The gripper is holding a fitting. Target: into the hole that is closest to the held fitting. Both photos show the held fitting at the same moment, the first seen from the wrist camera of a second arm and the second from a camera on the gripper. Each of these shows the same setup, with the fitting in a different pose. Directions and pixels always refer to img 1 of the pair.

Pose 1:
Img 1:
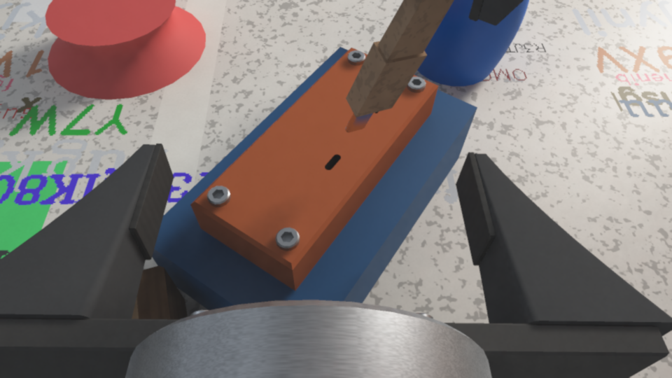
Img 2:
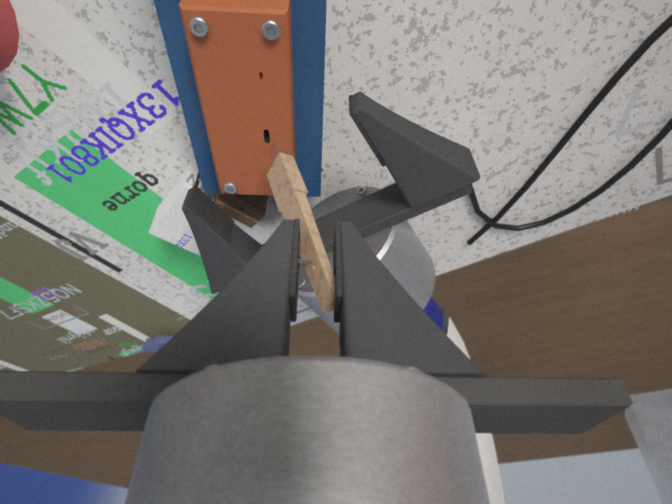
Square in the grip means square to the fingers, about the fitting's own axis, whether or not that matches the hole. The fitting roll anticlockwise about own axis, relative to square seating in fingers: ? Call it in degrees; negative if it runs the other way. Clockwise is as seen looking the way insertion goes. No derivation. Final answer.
-29
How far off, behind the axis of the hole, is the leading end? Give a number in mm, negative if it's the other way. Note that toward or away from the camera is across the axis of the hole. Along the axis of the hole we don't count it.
1.7
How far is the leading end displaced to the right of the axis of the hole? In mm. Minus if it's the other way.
5.5
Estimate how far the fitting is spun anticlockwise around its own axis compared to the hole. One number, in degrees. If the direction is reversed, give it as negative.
-29
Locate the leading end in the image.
x=354, y=128
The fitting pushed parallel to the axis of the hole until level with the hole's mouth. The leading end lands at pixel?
x=352, y=158

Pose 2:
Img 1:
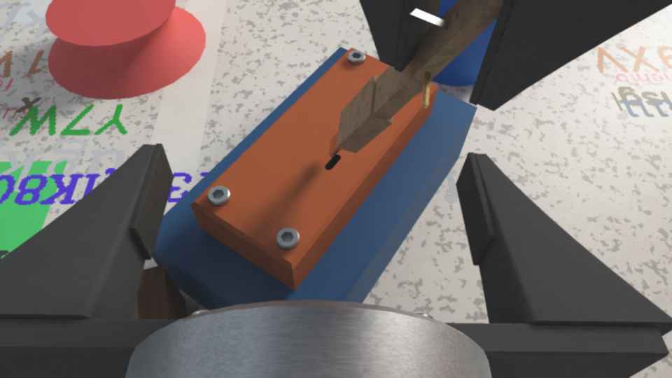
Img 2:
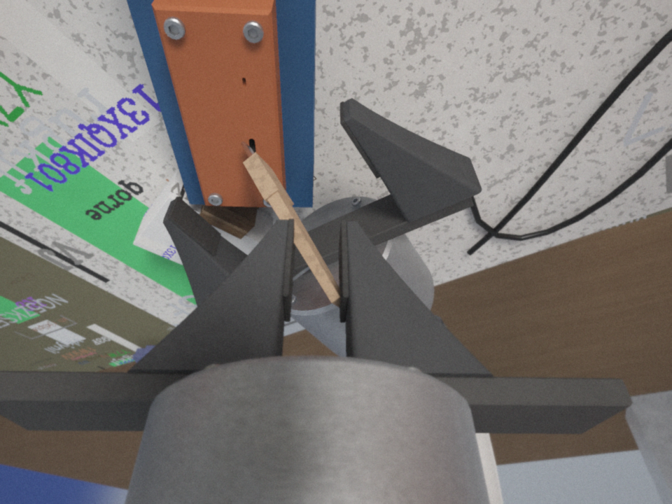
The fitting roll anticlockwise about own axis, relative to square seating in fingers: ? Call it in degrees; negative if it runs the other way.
29
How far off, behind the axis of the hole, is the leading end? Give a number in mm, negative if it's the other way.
2.6
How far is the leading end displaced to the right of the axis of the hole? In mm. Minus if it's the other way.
-0.2
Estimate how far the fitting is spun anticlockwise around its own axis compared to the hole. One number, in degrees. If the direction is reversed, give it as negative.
30
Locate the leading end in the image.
x=332, y=147
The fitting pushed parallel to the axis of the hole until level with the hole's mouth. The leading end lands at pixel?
x=332, y=154
